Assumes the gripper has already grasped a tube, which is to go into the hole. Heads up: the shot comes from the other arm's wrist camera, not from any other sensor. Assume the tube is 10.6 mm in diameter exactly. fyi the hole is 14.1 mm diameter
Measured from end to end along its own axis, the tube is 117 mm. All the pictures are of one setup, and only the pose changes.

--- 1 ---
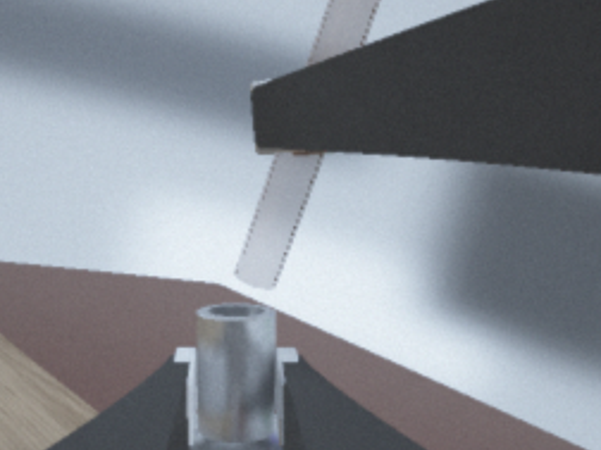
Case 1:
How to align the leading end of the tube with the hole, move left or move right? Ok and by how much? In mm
Left, 4.6 mm
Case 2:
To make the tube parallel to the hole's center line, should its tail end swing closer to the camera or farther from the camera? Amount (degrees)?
Farther, 12 deg

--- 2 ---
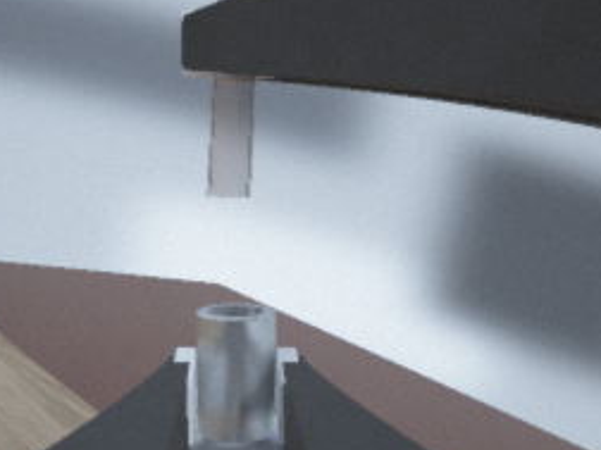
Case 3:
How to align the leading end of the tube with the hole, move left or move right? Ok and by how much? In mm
Right, 1.9 mm
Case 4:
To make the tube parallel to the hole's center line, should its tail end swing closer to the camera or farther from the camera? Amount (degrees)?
Closer, 1 deg

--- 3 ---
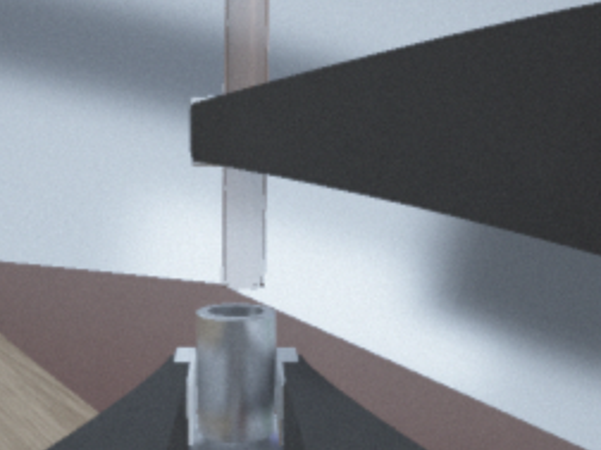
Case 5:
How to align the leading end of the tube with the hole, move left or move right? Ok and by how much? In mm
Left, 1.7 mm
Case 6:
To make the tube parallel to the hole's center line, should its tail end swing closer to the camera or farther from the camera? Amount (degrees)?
Closer, 1 deg

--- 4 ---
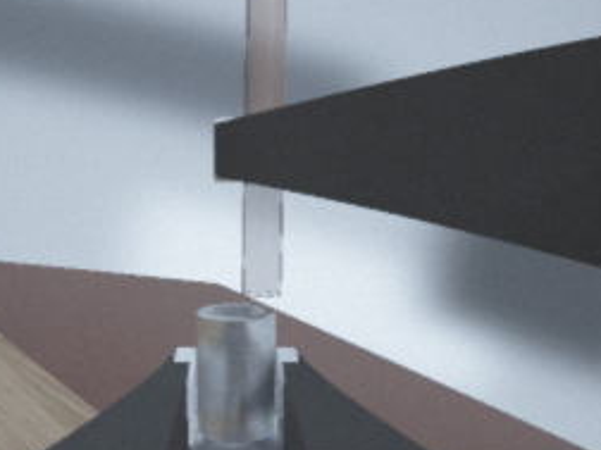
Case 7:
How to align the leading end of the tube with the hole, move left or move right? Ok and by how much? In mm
Left, 6.4 mm
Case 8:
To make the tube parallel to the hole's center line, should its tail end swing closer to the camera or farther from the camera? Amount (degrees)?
0 deg

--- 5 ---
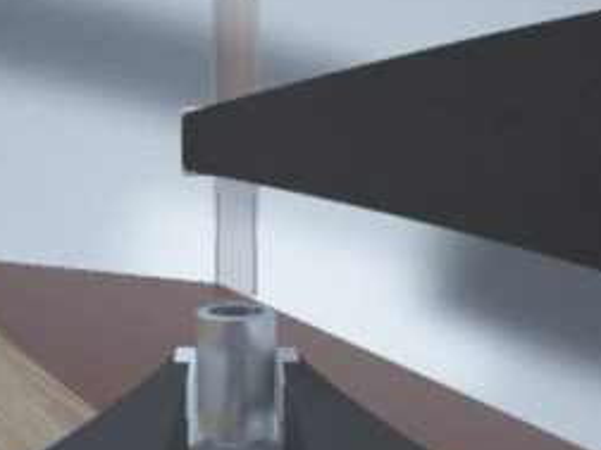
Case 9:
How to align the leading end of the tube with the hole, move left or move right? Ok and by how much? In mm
0.0 mm
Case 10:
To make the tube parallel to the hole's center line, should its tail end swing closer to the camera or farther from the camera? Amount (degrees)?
0 deg

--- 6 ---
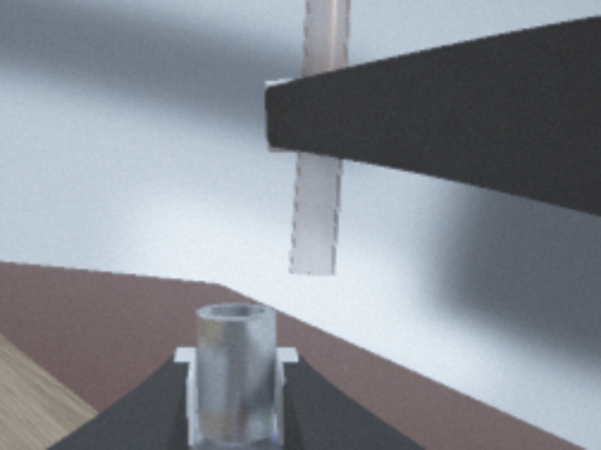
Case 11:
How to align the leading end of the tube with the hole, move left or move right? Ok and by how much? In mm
Left, 17.9 mm
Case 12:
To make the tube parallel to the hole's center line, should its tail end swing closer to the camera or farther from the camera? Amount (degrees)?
Closer, 5 deg

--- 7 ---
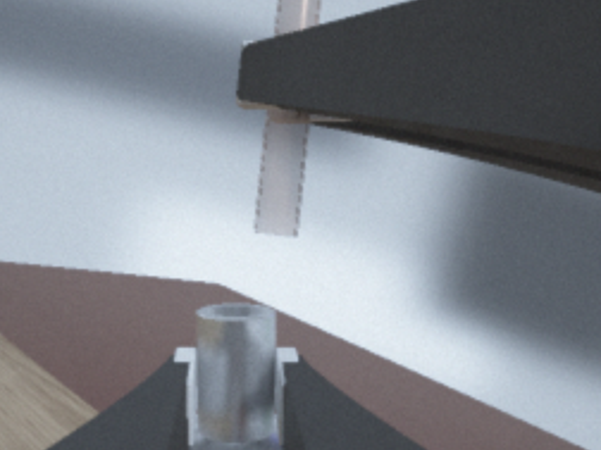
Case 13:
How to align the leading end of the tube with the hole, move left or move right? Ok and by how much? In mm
Left, 9.4 mm
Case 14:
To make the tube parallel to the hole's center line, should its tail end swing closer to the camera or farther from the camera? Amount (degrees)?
Closer, 6 deg

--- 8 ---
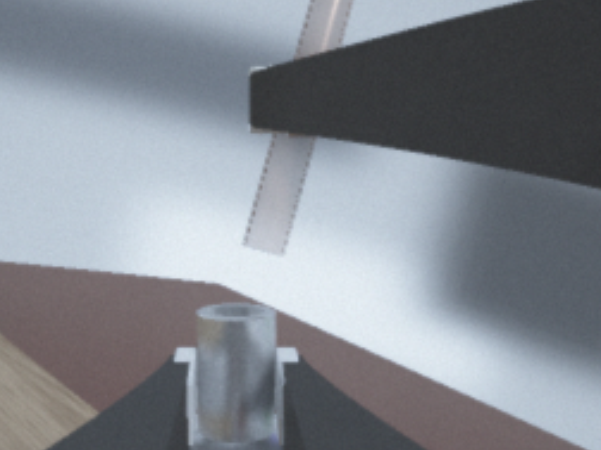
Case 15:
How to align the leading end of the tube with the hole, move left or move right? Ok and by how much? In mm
Left, 6.5 mm
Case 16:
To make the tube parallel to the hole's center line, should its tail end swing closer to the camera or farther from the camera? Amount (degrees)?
Closer, 8 deg
